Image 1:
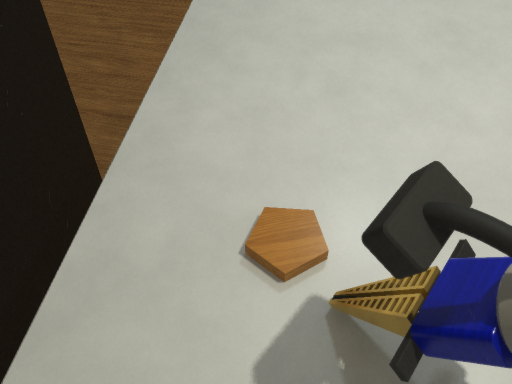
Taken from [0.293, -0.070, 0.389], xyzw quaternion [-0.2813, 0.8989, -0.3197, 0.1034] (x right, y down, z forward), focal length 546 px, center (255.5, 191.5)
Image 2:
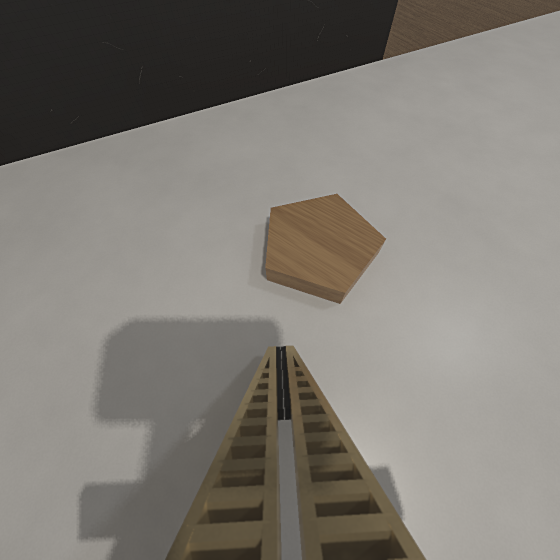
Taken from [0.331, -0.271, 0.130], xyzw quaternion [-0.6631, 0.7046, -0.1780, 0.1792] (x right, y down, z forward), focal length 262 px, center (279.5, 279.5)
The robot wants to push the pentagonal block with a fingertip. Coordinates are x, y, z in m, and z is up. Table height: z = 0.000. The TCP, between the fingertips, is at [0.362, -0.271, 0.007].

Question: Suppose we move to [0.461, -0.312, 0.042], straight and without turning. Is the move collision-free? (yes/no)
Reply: yes

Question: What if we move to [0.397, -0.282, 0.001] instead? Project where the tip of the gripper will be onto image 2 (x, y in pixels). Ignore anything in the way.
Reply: [297, 287]

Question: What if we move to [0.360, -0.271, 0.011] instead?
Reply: [281, 351]
